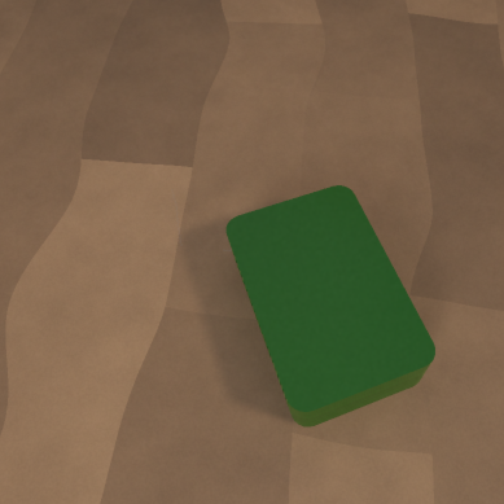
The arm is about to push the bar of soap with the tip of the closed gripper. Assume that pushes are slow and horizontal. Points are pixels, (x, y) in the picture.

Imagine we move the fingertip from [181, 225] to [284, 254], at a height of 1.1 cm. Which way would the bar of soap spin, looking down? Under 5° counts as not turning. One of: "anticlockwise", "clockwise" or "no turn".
clockwise
